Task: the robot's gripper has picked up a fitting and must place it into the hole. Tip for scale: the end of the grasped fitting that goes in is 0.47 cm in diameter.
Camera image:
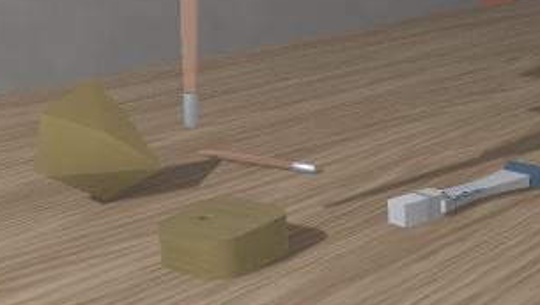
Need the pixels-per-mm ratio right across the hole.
3.0
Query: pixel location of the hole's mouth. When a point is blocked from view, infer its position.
x=206, y=217
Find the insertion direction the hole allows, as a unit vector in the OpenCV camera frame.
[0.08, 0.94, 0.32]
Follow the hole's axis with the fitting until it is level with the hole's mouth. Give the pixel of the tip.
x=199, y=211
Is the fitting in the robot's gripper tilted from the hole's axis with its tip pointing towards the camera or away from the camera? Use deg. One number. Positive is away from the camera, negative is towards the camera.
3
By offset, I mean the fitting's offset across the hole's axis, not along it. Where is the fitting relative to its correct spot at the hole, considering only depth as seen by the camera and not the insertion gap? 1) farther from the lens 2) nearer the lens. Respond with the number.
1
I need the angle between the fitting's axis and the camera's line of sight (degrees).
75 degrees
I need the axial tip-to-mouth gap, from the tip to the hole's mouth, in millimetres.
29 mm
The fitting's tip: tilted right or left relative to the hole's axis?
left
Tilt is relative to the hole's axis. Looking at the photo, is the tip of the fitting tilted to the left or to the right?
To the left.
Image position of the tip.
x=191, y=126
